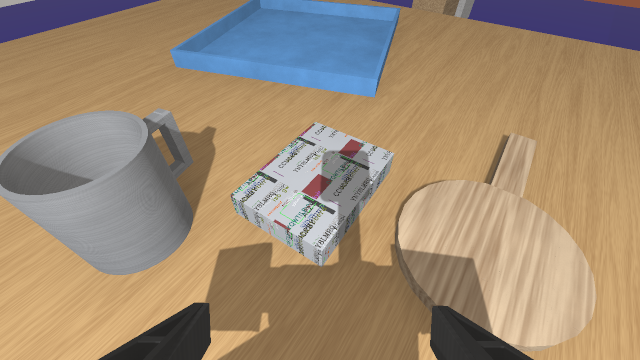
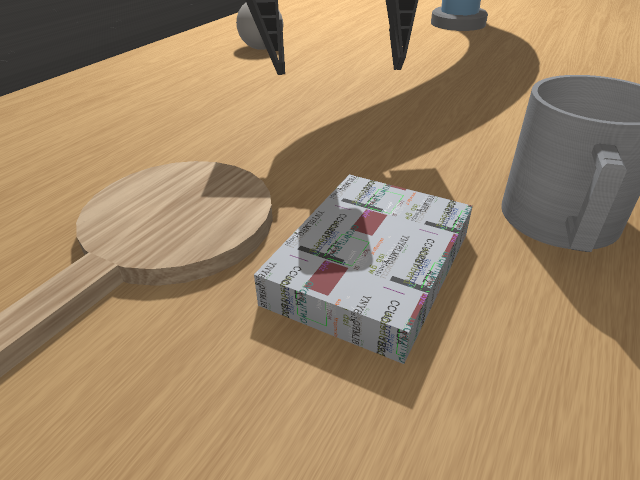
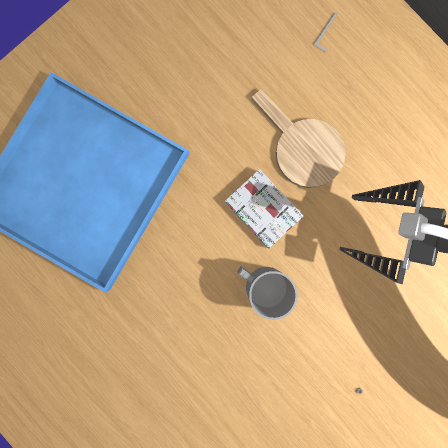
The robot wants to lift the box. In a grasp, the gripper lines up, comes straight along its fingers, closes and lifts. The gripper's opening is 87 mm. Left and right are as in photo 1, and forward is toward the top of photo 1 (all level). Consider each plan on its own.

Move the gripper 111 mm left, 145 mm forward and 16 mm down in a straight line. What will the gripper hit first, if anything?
The mug

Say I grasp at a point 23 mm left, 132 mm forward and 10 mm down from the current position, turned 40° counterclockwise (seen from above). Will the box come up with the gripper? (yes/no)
no

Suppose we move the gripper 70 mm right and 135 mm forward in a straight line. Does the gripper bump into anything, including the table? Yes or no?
No

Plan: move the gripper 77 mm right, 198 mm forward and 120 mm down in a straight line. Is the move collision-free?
No
